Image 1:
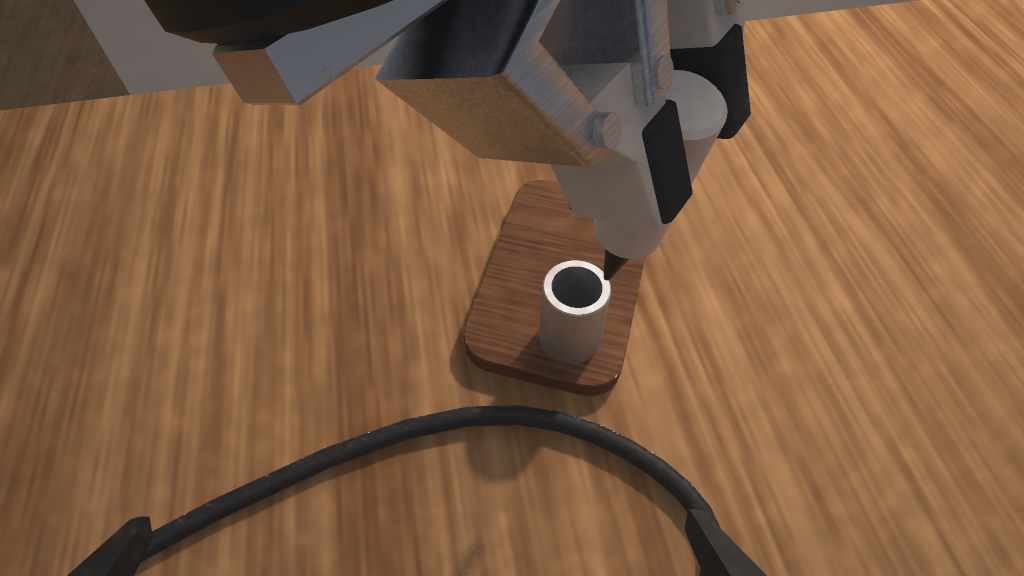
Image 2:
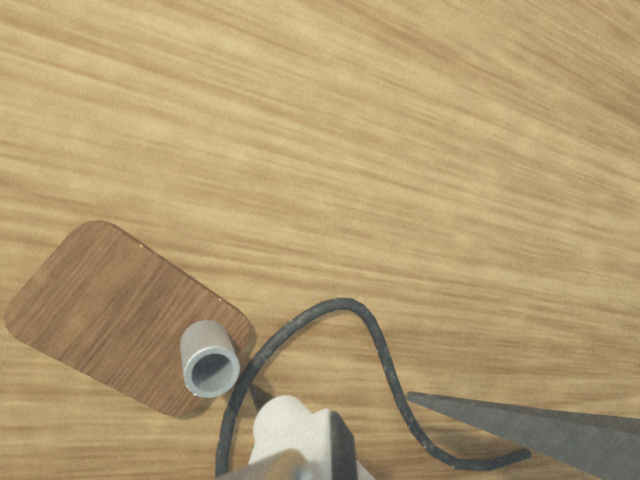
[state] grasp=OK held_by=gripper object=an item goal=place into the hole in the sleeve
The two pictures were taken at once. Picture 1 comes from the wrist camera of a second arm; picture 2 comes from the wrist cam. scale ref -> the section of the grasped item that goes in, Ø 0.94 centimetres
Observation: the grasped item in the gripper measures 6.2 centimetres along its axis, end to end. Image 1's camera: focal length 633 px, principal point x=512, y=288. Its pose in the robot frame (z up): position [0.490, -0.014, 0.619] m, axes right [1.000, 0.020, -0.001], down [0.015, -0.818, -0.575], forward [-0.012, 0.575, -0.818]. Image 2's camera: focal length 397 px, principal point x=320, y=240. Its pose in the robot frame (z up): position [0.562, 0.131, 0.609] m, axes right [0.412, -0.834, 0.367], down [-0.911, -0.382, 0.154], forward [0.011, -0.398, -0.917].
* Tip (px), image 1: x=607, y=277
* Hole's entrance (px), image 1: x=576, y=286
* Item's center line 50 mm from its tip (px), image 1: x=662, y=148
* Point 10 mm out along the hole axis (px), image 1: x=580, y=265
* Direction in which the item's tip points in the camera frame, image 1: [-0.07, 0.46, 0.89]
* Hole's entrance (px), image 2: x=212, y=372
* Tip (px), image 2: x=250, y=385
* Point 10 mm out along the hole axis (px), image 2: x=216, y=386
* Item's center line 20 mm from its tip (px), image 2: x=275, y=417
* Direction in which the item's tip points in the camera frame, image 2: [-0.51, -0.14, 0.85]
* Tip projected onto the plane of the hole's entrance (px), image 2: x=241, y=363
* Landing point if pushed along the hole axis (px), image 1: x=599, y=311

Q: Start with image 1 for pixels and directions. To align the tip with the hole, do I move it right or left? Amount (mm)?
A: Left, 7.4 mm

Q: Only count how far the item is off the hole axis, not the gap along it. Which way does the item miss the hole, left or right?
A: right
